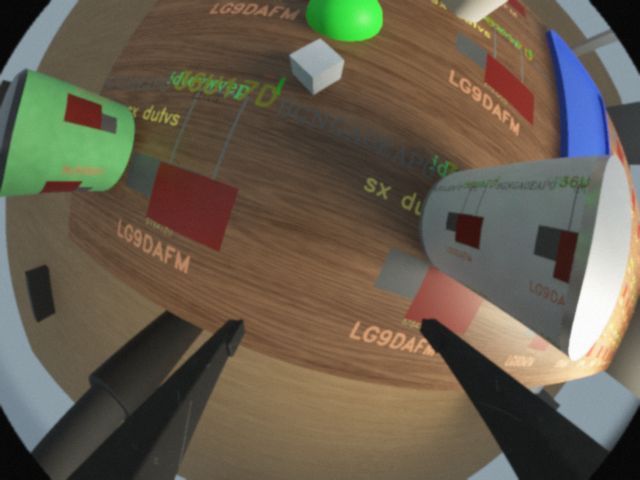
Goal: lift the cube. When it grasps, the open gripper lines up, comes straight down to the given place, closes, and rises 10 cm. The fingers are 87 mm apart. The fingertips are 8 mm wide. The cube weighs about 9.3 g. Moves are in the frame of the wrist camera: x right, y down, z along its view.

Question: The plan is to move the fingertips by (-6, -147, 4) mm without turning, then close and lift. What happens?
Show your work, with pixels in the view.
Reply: Open fingertips: (250, 65) and (393, 69)
Their height above the table: 14 mm
Way in: clear.
The fingers overlap it by 8 mm from their tips.
Width at the pads: 30 mm
Once gripped, the pads press on it head-on.
Weight: about 9.3 g
Center of mass: (316, 66), 2 mm horizontally from the middle of where it's gripped
The pads can hold that.
Answer: It's held firmly, and lifts cleanly.
